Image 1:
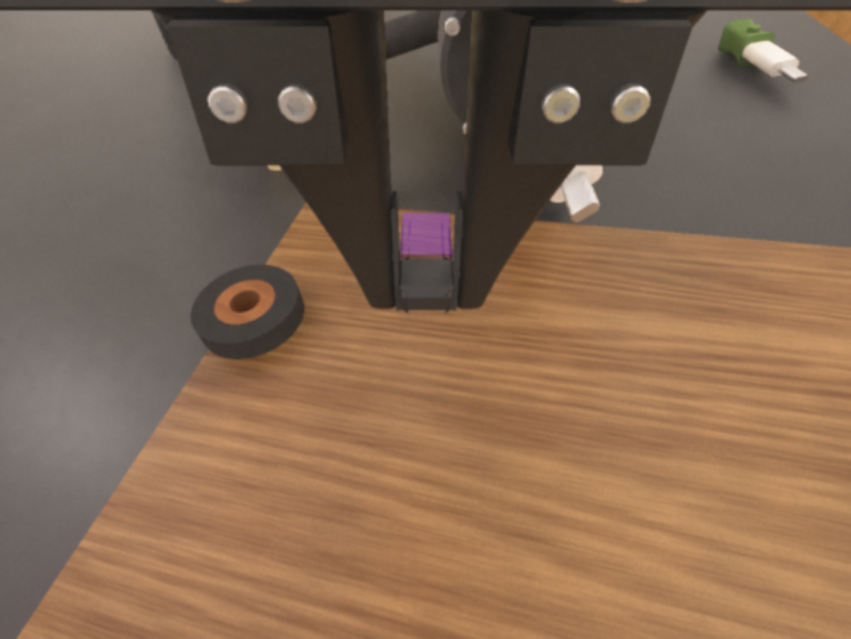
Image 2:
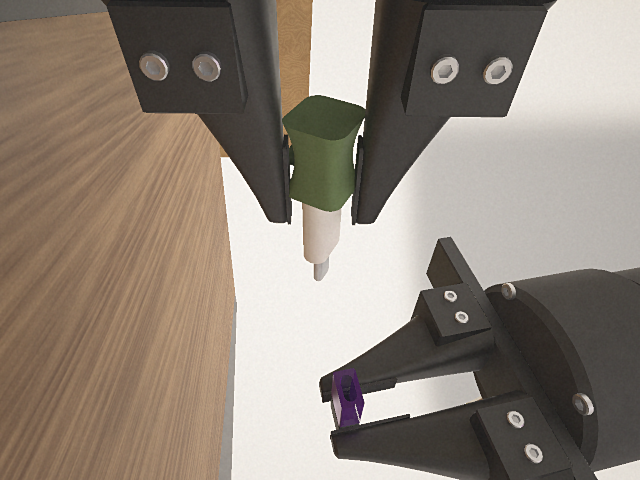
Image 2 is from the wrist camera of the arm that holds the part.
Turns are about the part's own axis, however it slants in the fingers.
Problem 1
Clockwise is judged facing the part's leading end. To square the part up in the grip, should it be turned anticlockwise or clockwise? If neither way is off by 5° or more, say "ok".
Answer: clockwise
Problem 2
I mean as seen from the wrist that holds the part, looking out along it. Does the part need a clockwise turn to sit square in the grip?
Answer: no
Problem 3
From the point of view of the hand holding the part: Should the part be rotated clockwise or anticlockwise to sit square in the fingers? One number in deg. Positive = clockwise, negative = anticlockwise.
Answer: -28
